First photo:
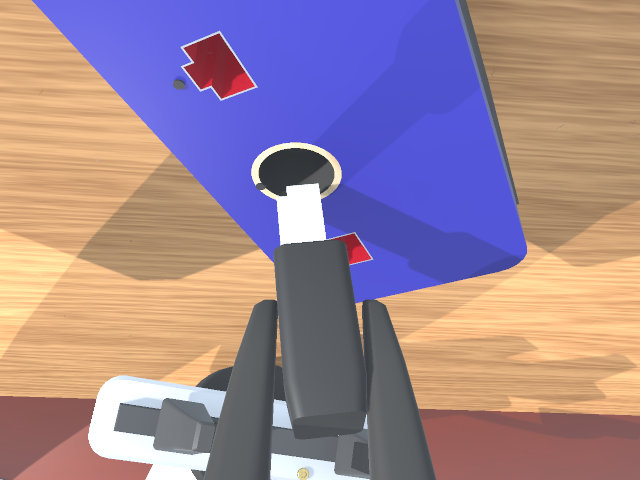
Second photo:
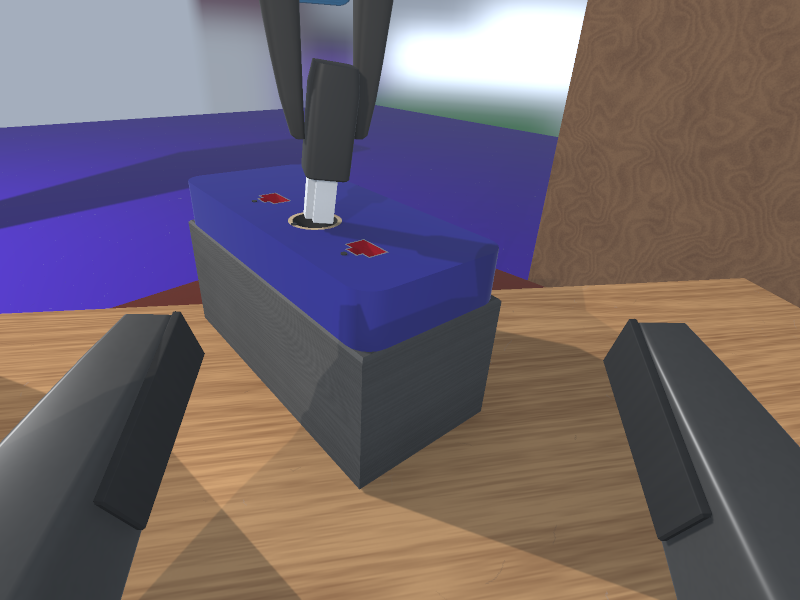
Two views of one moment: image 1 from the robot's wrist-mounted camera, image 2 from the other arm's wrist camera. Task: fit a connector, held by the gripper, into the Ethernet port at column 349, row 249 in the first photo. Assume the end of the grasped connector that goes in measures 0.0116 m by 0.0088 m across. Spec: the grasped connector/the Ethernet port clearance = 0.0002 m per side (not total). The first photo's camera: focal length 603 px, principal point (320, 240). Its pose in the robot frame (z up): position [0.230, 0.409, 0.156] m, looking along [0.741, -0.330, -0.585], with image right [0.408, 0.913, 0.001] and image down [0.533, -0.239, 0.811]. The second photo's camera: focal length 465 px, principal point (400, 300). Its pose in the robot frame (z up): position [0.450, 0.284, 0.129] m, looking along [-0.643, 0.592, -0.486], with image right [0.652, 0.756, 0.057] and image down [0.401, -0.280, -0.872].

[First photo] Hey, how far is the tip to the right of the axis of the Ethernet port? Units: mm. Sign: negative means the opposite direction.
-10.5
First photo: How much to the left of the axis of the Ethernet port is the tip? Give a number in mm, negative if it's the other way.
10.5
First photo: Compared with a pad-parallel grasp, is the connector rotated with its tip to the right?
No
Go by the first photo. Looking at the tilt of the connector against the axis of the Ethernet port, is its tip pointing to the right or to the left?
Left
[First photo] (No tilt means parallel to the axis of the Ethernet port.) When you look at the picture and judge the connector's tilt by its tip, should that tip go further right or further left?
The tip should go further right.
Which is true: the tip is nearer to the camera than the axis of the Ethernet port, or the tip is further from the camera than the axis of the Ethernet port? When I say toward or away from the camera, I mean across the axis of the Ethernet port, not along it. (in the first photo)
Nearer
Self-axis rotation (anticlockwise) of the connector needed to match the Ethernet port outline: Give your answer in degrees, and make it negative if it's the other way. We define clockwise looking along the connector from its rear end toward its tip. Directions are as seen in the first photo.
24
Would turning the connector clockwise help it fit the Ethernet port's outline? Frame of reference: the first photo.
No.
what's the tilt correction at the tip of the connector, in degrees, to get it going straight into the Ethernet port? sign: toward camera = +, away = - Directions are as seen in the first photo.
-3°
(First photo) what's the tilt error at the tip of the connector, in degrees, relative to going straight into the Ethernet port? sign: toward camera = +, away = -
+3°
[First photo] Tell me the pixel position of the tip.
(302, 200)
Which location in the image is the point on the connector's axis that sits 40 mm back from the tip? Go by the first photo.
(324, 382)
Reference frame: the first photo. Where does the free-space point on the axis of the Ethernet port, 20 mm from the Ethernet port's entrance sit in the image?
(352, 322)
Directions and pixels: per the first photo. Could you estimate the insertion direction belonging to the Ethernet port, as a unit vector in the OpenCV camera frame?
[0.00, -0.81, 0.58]
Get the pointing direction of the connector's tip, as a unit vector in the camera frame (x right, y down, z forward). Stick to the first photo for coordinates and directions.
[-0.11, -0.84, 0.54]
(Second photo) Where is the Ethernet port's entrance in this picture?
(366, 248)
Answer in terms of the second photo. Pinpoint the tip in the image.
(320, 217)
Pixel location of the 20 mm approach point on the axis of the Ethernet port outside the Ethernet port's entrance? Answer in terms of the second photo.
(367, 184)
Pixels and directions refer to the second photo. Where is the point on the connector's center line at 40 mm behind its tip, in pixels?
(332, 91)
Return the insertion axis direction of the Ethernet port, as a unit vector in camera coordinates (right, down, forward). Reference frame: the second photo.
[-0.06, 0.87, 0.49]
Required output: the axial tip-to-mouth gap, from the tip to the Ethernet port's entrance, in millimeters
2.9 mm
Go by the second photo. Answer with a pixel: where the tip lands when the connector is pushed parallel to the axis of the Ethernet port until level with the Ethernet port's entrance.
(320, 225)
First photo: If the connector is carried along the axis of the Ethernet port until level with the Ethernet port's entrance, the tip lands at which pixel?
(303, 190)
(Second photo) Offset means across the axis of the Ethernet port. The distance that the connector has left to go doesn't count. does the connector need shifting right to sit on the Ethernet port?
yes
